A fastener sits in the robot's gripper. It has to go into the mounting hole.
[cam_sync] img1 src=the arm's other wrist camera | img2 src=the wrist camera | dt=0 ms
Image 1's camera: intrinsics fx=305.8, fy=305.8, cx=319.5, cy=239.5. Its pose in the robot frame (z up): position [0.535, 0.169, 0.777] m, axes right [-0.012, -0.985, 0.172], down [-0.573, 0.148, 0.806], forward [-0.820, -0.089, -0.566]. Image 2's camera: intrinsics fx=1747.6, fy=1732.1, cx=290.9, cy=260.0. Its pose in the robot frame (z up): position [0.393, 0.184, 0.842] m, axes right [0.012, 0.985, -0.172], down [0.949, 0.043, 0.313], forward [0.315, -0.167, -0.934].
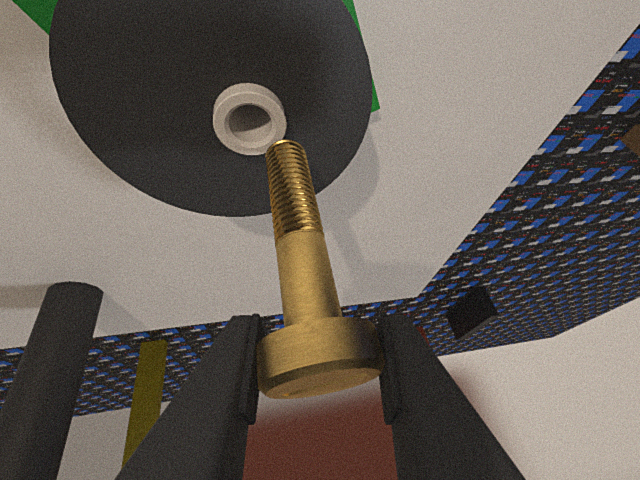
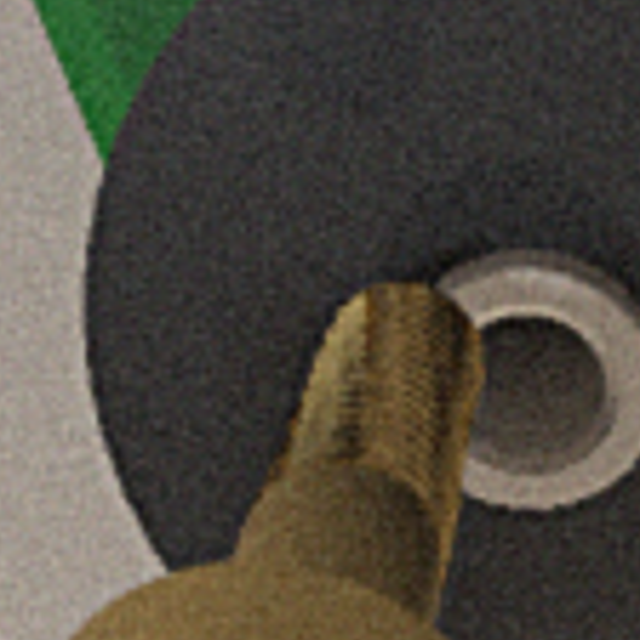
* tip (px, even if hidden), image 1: (285, 155)
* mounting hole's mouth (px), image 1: (250, 127)
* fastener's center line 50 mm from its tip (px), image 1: (304, 264)
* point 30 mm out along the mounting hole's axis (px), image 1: (254, 181)
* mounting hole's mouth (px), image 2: (526, 391)
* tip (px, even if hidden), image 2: (405, 352)
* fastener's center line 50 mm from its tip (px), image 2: (329, 600)
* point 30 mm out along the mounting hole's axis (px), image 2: (510, 520)
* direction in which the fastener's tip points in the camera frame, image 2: [0.17, -0.31, 0.93]
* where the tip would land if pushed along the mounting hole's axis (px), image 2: (416, 319)
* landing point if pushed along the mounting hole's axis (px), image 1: (283, 139)
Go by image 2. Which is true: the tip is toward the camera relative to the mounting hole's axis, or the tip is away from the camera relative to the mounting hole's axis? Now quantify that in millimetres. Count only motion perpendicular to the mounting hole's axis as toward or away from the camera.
toward, 5.5 mm
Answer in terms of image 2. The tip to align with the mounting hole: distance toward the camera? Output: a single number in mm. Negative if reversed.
-5.5
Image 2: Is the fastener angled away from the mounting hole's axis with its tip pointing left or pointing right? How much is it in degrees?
0 degrees
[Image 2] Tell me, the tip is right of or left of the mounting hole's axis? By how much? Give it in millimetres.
left, 12.7 mm
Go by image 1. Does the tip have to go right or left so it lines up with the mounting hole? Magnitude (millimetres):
left, 11.9 mm
